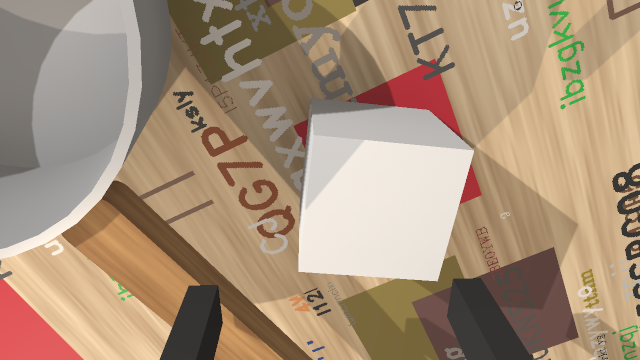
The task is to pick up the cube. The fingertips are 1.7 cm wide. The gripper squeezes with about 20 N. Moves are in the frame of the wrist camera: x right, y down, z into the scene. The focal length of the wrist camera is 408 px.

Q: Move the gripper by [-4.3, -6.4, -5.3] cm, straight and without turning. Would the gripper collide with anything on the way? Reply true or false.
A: false
